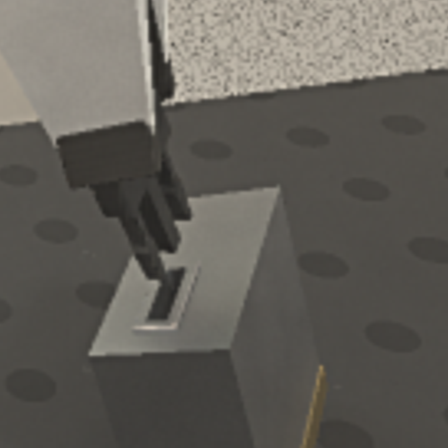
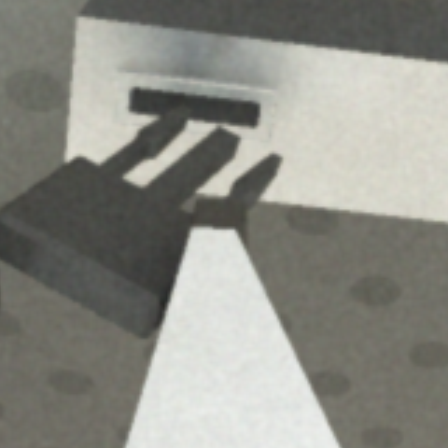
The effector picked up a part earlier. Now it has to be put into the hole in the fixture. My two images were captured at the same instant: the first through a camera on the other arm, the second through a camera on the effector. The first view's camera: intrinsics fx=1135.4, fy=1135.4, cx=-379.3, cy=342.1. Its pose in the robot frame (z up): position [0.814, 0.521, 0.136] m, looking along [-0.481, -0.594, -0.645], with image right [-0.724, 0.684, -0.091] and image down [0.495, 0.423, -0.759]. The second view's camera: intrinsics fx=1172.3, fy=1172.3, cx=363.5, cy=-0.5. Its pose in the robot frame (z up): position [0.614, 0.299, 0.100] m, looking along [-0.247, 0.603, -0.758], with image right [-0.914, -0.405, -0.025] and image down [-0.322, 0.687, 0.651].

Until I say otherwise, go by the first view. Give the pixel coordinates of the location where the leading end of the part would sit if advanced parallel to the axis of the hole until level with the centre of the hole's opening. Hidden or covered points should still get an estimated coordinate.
(178, 278)
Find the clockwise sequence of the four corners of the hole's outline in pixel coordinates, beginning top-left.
(166, 268), (187, 266), (167, 320), (144, 322)
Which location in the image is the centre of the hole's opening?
(166, 293)
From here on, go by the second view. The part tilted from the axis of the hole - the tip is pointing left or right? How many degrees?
Right, 20.8°
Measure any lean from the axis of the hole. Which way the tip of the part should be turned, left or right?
It should be turned to the left.
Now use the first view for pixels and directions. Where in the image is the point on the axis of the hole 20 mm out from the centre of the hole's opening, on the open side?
(146, 222)
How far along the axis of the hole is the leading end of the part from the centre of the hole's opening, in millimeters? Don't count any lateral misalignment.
9.0 mm
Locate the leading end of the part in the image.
(169, 246)
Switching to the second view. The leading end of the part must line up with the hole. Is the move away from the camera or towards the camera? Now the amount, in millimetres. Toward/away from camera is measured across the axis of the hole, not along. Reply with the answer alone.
Towards, 0.7 mm
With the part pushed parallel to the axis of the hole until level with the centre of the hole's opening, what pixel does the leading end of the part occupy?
(231, 119)
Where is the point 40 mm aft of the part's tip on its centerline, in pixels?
(99, 250)
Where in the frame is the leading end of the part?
(227, 140)
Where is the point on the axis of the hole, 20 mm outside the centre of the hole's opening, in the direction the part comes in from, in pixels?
(181, 156)
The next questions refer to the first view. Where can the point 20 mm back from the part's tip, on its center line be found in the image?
(147, 194)
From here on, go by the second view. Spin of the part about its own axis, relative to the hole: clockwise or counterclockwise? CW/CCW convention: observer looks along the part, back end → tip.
Clockwise
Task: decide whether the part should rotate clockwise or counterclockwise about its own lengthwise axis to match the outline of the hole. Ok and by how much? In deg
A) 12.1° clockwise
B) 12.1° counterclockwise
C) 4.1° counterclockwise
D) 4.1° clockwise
B
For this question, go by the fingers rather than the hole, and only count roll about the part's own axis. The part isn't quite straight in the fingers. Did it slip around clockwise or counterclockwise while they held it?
It slipped around clockwise, 19.0 degrees.
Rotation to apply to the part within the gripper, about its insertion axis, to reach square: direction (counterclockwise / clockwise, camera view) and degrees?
counterclockwise, 19.0°
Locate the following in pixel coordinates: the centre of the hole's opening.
(194, 107)
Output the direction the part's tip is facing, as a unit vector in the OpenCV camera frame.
[0.33, -0.26, 0.91]
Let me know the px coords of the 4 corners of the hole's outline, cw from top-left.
(129, 86), (261, 102), (258, 129), (127, 113)
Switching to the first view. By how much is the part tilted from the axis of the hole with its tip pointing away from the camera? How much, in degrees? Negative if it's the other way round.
20.7
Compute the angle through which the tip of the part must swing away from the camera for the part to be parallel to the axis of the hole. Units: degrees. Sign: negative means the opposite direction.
-20.7
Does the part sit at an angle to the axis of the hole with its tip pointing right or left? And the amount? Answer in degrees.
Right, 4.8°
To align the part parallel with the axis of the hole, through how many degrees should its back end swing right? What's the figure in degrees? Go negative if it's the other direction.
4.8
